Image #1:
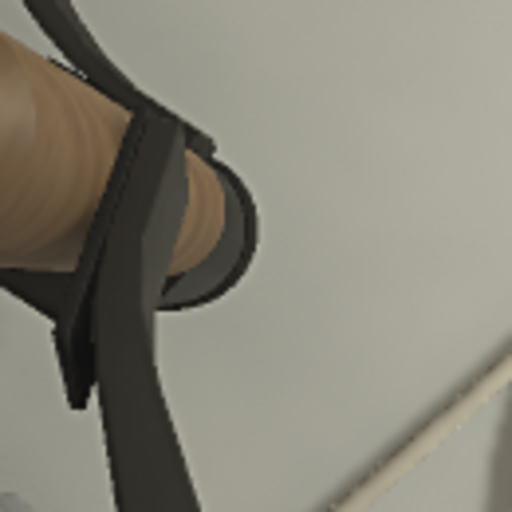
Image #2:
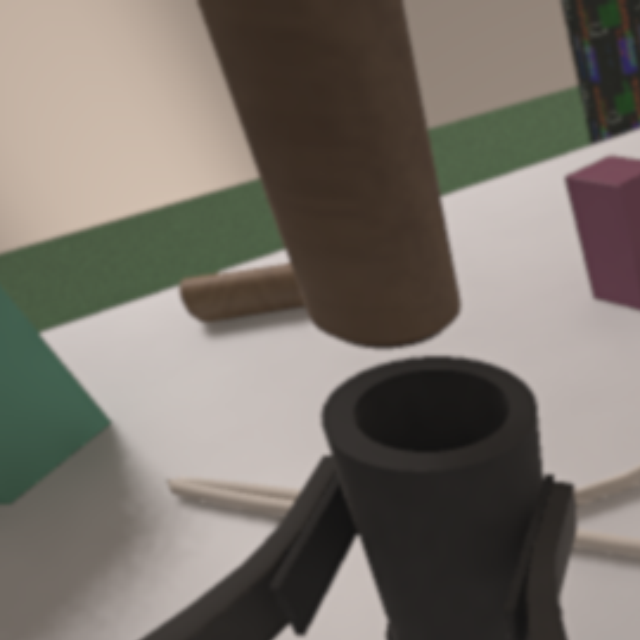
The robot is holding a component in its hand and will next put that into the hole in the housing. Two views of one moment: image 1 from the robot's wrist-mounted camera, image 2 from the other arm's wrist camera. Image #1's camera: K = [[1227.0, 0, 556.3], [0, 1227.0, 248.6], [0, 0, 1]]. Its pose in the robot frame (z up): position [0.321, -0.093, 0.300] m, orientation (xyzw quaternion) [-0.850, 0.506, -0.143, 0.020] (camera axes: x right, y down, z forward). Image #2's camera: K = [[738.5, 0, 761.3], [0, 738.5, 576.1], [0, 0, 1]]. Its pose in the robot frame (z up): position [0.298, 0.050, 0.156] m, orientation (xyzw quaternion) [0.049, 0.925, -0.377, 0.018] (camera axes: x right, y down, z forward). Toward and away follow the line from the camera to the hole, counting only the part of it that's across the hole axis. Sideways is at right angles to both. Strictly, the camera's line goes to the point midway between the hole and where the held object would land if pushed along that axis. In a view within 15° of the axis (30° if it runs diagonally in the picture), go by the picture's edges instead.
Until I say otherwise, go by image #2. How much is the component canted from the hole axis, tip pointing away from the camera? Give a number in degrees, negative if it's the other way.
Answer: 0

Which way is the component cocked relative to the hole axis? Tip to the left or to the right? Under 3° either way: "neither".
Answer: neither

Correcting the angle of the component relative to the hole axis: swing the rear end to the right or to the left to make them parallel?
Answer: Right

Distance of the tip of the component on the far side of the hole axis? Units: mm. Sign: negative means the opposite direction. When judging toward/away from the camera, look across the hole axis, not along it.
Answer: 10

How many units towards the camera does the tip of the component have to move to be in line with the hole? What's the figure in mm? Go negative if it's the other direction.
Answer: 10
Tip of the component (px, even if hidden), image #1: [158, 210]
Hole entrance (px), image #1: [103, 221]
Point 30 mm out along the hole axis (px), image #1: [45, 216]
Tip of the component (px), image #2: [390, 320]
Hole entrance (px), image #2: [433, 408]
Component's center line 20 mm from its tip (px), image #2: [351, 176]
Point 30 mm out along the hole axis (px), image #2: [391, 200]
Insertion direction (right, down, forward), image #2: [-0.14, 0.69, 0.71]
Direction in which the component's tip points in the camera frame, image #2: [-0.11, 0.68, 0.72]
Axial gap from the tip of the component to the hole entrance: 9 mm
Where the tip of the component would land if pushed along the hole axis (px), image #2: [403, 374]
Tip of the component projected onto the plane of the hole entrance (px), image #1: [171, 212]
